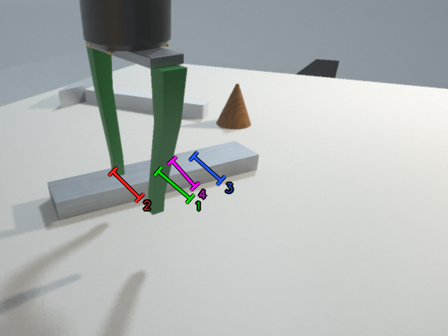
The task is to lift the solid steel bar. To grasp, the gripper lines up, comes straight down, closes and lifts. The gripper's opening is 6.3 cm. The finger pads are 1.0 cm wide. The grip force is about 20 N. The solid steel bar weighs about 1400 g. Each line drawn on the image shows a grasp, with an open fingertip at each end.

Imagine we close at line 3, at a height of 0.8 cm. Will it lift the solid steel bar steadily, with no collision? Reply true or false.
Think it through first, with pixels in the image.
Open fingertips: (193, 156) and (220, 180)
Way in: clear.
The fingers overlap it by 1.1 cm from their tips.
Width at the pads: 4.3 cm
Once gripped, the pads press on it head-on.
Weight: about 1400 g
Center of mass: (158, 175), 5.5 cm horizontally from the middle of where it's gripped
That's more twist than the pads can resist.
Answer: false
